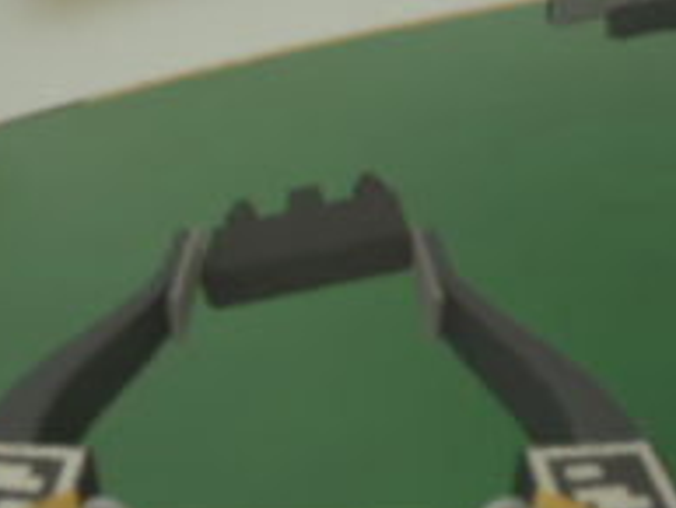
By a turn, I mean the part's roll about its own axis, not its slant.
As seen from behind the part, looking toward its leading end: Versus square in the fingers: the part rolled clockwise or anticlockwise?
Anticlockwise

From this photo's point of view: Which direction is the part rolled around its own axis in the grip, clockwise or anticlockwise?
Anticlockwise

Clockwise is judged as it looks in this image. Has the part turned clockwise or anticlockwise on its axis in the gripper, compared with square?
Anticlockwise
